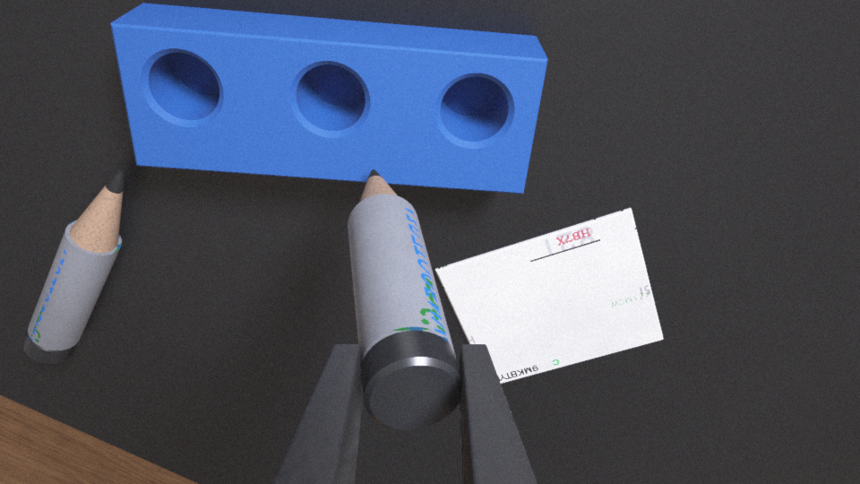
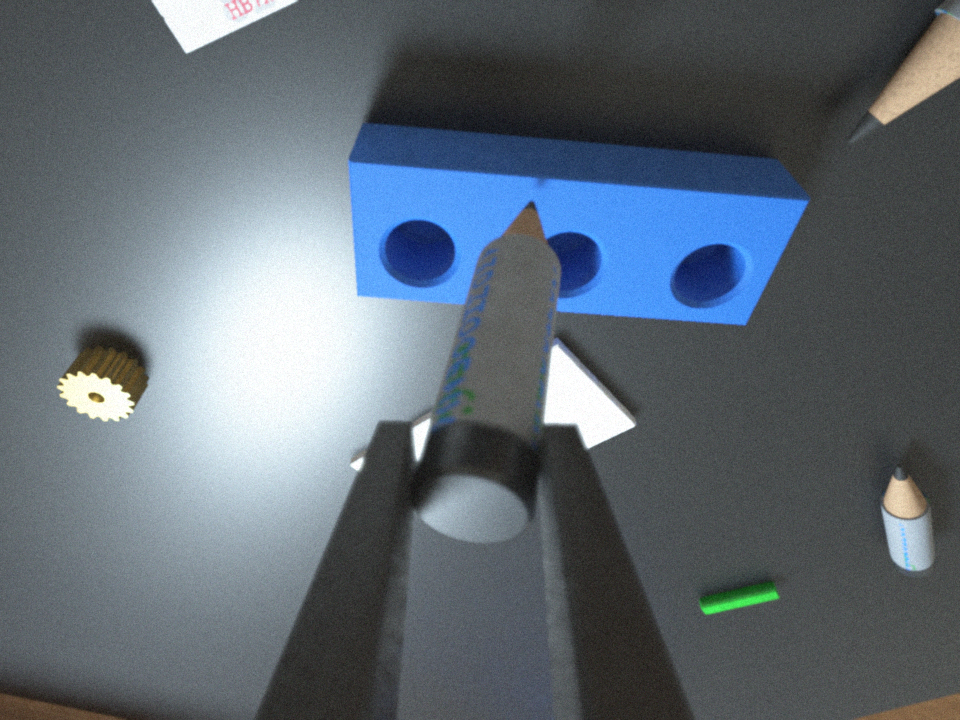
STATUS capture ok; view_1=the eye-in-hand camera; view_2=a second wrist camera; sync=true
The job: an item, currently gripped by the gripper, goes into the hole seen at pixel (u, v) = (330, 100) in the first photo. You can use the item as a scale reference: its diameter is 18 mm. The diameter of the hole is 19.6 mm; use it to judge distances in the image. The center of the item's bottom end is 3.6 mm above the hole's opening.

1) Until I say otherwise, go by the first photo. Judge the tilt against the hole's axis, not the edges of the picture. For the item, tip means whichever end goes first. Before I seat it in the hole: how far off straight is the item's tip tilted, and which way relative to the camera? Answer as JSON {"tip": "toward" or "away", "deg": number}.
{"tip": "away", "deg": 3}
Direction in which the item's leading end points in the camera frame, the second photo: [0.17, -0.67, 0.72]
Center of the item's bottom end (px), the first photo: (373, 172)
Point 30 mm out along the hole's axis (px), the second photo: (580, 335)
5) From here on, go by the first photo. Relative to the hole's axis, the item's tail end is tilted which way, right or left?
Right
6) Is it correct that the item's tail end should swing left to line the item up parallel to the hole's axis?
Yes
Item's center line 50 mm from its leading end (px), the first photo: (391, 269)
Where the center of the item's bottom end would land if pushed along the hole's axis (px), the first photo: (374, 166)
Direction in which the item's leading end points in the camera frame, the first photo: [-0.15, -0.54, 0.83]
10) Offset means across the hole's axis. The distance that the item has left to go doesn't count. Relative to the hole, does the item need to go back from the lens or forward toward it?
Forward toward the lens, 16 mm.
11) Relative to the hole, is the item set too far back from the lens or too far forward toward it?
Too far back from the lens, 16 mm.
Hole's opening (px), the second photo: (567, 265)
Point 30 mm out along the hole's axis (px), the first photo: (313, 145)
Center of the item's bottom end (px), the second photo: (531, 203)
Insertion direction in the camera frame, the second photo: [0.01, -0.68, 0.73]
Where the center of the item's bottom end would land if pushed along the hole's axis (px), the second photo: (530, 197)
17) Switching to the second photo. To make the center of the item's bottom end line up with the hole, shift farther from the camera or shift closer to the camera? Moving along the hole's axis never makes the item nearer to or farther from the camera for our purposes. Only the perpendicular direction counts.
Farther
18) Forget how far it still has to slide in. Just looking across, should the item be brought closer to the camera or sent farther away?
farther away
